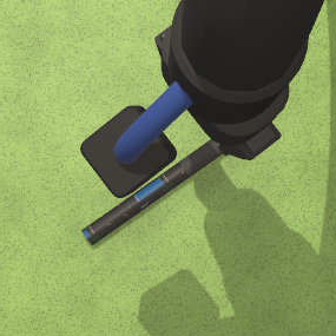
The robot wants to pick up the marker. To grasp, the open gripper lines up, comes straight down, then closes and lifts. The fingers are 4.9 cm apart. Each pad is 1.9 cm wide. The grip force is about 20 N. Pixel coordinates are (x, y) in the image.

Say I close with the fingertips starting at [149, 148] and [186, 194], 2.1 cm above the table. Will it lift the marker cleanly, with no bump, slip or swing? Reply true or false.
false
